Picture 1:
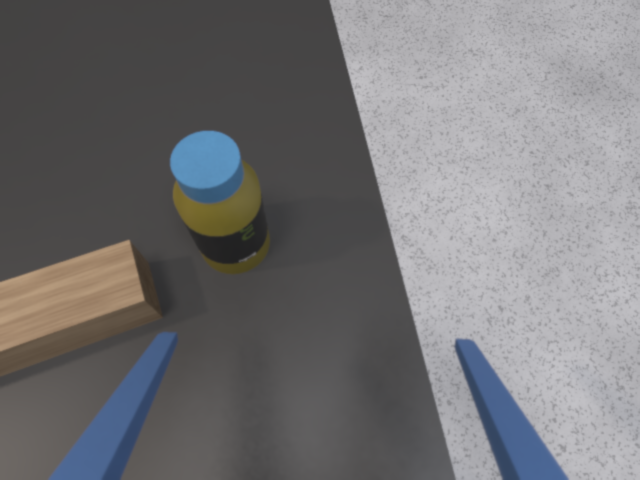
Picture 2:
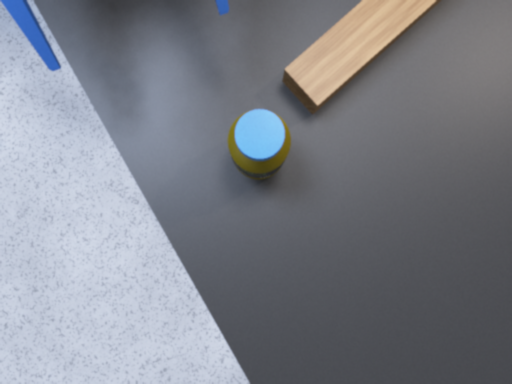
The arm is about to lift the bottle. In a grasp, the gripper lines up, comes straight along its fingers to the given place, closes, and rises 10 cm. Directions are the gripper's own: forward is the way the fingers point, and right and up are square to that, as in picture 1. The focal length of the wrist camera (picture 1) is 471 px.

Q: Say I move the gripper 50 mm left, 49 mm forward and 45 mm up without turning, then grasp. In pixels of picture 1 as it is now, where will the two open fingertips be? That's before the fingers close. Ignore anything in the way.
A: [74, 165] and [314, 170]

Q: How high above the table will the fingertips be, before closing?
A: 83 mm

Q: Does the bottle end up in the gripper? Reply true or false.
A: false

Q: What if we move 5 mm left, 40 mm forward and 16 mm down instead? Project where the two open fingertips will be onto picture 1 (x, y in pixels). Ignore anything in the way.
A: [196, 310] and [415, 314]

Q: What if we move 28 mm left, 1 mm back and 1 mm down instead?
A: [93, 340] and [372, 346]
